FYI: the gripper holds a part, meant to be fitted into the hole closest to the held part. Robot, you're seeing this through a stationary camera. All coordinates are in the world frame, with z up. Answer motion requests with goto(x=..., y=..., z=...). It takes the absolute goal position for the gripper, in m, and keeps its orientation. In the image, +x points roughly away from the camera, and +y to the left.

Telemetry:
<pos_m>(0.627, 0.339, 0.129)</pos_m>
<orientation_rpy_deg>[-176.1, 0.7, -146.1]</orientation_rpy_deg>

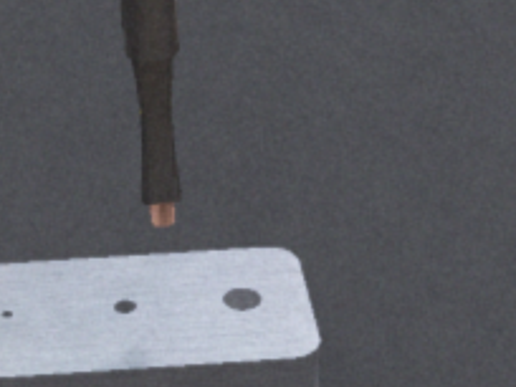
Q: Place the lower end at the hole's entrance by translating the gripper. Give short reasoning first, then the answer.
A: Now at (0.627, 0.339, 0.129)
Move by (0.001, 0.008, -0.022)
x: 0.627 + 0.001 = 0.628
y: 0.339 + 0.008 = 0.347
z: 0.129 - 0.022 = 0.107
=> goto(x=0.628, y=0.347, z=0.107)

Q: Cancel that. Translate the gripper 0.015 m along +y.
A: goto(x=0.627, y=0.354, z=0.129)
